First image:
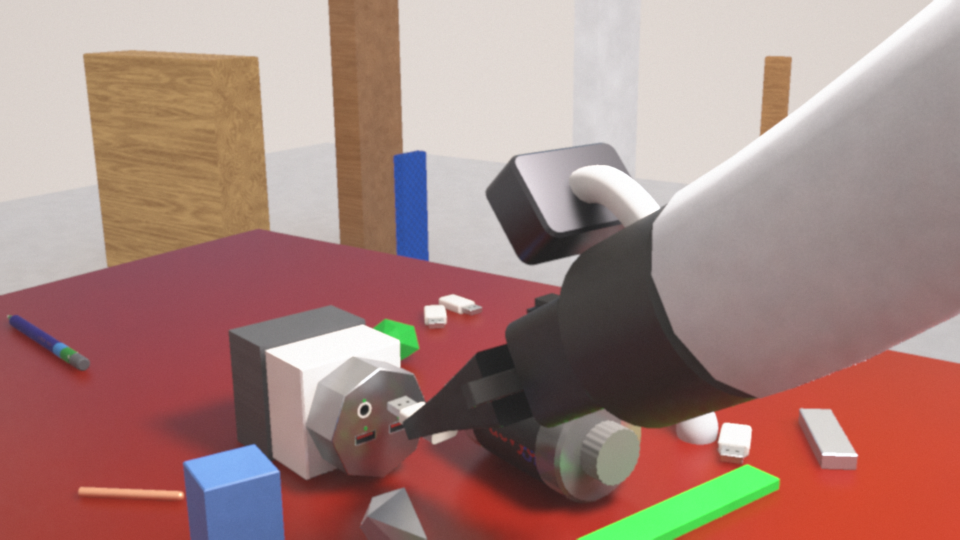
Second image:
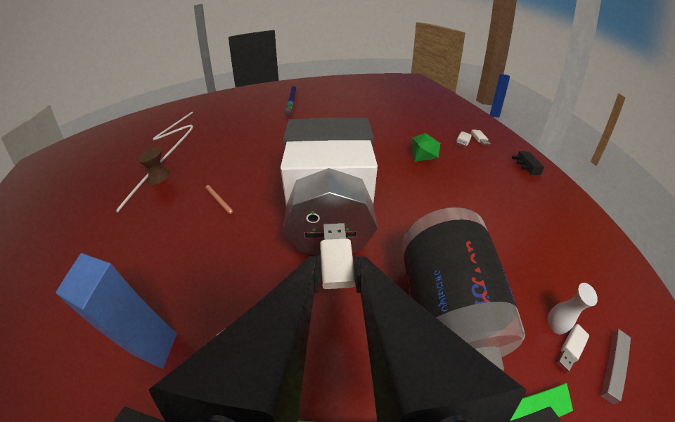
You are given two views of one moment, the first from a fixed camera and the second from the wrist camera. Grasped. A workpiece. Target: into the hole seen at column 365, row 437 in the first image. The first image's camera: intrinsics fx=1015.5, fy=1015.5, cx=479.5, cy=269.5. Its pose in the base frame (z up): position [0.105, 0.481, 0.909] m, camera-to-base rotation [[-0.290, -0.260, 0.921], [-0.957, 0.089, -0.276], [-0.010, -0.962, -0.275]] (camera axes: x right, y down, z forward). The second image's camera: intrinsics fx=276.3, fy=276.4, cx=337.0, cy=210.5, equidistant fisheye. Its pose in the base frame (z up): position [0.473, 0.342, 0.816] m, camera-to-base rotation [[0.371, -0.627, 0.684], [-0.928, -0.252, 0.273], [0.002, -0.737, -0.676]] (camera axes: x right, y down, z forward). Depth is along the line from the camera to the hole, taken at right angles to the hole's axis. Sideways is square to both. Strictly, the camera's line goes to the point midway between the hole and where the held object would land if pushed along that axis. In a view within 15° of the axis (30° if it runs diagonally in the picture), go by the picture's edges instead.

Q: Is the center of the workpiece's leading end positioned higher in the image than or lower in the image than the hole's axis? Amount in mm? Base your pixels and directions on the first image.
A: Higher, 22.8 mm
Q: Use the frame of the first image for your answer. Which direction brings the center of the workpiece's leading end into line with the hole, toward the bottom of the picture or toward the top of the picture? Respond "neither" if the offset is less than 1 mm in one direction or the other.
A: Down
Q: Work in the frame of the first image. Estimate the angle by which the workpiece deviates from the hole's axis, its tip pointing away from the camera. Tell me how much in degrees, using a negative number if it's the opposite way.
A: -6
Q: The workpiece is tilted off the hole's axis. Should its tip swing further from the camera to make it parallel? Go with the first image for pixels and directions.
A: Yes
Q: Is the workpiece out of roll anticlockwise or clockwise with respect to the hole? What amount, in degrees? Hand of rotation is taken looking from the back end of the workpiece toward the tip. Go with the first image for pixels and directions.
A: 0°
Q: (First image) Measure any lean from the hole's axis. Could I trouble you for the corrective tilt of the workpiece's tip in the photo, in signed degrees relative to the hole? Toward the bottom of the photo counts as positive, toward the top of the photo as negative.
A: +4°
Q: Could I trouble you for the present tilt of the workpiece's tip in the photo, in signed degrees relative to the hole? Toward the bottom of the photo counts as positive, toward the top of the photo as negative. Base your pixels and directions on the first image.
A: -4°
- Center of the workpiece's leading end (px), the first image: (396, 402)
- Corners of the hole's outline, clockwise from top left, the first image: (355, 436), (375, 430), (375, 438), (355, 445)
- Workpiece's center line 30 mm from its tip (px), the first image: (434, 426)
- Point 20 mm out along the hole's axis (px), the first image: (388, 450)
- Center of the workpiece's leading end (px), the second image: (334, 225)
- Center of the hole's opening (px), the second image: (314, 235)
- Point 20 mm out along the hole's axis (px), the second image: (313, 259)
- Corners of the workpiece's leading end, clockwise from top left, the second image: (323, 223), (344, 222), (344, 227), (323, 228)
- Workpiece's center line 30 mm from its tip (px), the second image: (337, 271)
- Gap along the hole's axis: 10.4 mm
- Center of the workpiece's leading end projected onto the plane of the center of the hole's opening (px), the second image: (333, 213)
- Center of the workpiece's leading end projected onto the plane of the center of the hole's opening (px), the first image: (384, 396)
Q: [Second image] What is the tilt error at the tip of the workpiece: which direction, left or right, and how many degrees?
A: Left, 2°
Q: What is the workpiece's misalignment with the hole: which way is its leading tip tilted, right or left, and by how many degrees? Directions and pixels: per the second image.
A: Left, 2 degrees
